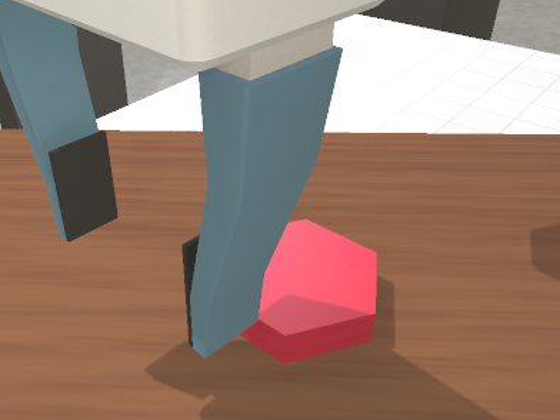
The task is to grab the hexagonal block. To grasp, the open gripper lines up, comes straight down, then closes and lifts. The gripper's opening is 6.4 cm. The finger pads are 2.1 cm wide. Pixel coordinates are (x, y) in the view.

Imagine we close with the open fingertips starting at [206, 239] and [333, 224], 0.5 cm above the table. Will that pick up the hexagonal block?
No
